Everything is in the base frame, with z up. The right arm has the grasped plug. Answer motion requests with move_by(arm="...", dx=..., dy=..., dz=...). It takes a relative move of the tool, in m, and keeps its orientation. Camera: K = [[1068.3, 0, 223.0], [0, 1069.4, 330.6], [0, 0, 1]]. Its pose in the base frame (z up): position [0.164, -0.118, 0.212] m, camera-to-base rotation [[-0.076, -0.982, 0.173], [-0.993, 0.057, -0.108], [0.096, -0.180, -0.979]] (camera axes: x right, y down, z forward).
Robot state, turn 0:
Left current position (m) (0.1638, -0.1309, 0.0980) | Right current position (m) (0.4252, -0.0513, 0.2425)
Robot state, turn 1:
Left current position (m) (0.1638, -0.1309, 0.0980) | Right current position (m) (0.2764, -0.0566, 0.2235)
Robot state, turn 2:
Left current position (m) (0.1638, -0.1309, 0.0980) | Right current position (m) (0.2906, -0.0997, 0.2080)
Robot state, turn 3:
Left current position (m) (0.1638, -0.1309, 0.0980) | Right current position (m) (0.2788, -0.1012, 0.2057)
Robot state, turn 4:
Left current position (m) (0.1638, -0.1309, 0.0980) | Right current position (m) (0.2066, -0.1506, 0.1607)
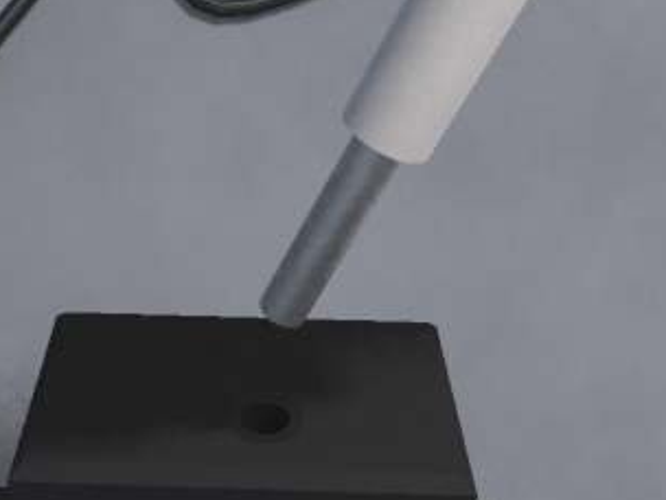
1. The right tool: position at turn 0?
(0.4252, -0.0513, 0.2425)

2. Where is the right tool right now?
(0.2066, -0.1506, 0.1607)

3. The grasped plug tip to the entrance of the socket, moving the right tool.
move_by(arm="right", dx=-0.0073, dy=0.0004, dz=-0.0103)

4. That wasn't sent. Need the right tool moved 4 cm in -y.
move_by(arm="right", dx=0.0000, dy=-0.0400, dz=0.0000)
